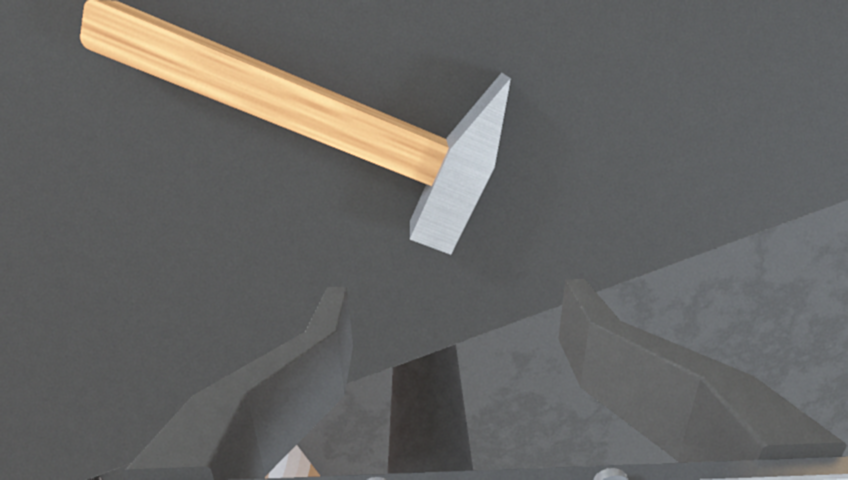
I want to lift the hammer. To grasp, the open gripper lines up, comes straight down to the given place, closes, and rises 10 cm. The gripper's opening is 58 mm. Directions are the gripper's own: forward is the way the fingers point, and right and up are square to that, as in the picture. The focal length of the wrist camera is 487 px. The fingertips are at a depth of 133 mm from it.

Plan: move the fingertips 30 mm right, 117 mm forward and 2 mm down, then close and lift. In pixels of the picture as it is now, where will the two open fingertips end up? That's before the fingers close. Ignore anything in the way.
(438, 184) and (555, 180)

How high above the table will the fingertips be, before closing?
31 mm

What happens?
The fingers miss it, and close on air.

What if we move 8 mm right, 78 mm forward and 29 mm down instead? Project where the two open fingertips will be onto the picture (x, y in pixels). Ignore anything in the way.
(392, 271) and (523, 267)

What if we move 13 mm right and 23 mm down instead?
(402, 380) and (599, 373)

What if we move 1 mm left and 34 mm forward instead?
(359, 260) and (531, 255)

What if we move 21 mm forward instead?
(357, 280) and (543, 274)

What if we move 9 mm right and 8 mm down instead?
(385, 340) and (591, 333)

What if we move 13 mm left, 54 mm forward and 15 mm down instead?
(335, 273) and (485, 268)
